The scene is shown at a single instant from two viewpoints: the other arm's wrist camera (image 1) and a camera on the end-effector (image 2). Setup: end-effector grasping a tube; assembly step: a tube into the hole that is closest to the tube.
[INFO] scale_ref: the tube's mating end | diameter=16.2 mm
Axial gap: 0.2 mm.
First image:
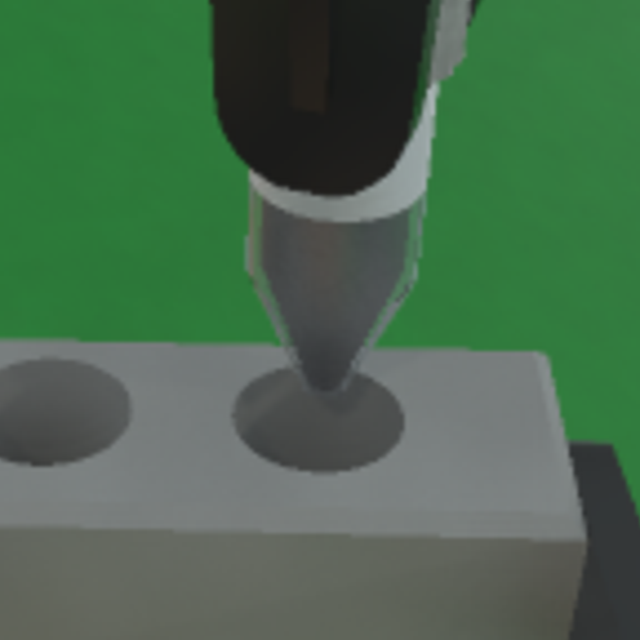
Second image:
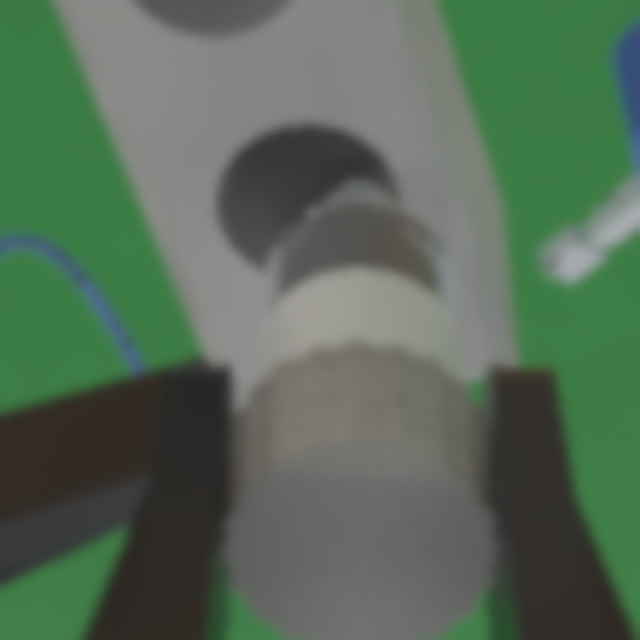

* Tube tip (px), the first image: (323, 386)
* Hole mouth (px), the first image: (318, 416)
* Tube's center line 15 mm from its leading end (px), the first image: (332, 262)
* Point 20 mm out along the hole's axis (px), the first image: (329, 246)
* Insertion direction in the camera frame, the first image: [-0.01, 0.79, 0.61]
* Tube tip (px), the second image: (358, 198)
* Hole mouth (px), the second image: (308, 205)
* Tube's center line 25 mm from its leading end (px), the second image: (359, 353)
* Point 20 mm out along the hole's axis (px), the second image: (304, 326)
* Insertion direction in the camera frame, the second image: [0.05, -0.56, 0.83]
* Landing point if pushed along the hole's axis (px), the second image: (358, 197)
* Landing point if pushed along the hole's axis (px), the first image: (323, 387)

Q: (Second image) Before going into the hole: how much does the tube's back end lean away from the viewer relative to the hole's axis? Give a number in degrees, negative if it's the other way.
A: 0

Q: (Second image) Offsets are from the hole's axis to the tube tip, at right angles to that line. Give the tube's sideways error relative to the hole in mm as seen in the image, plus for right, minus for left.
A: +4.6 mm

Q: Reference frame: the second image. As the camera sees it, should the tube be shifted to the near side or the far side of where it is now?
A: the far side

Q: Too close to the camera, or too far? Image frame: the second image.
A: Too close.
